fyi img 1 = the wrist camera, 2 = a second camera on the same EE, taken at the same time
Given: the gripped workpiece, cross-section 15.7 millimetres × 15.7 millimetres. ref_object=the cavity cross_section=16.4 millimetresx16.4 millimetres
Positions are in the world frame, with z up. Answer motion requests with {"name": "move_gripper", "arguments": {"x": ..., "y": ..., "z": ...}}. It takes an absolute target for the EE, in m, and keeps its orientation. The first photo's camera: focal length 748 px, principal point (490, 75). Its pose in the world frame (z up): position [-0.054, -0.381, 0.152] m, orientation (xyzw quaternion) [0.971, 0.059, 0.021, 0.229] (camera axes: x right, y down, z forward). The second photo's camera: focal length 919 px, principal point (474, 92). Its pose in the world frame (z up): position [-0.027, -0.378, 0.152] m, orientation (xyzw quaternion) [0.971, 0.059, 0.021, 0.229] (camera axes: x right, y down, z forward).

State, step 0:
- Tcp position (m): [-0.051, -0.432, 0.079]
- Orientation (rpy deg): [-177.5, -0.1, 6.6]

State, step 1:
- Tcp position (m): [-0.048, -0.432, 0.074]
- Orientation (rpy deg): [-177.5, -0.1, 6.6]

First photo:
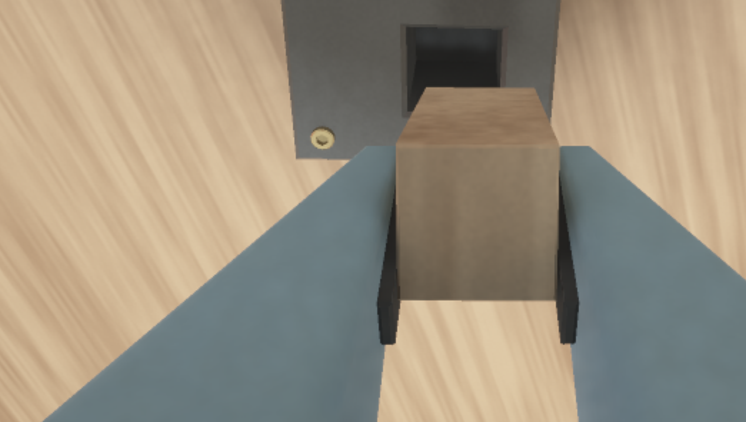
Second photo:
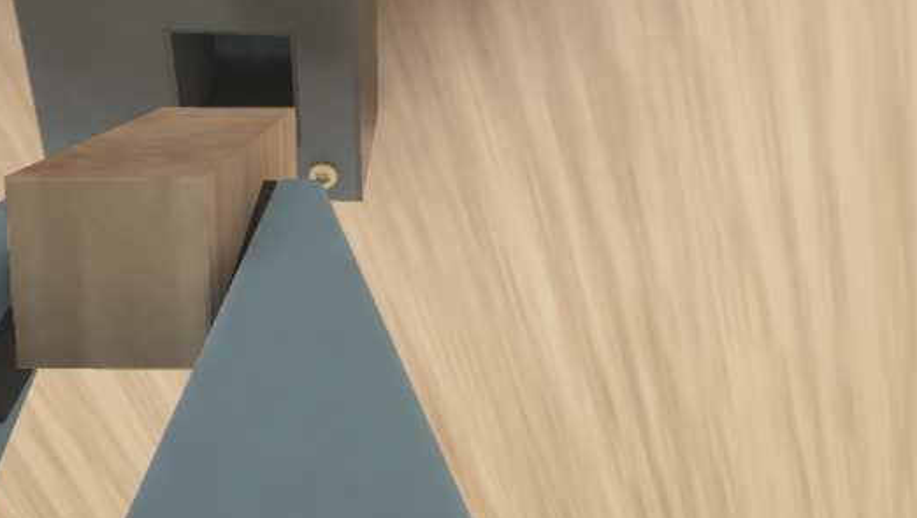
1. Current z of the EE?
0.074
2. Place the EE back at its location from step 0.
{"name": "move_gripper", "arguments": {"x": -0.051, "y": -0.432, "z": 0.079}}
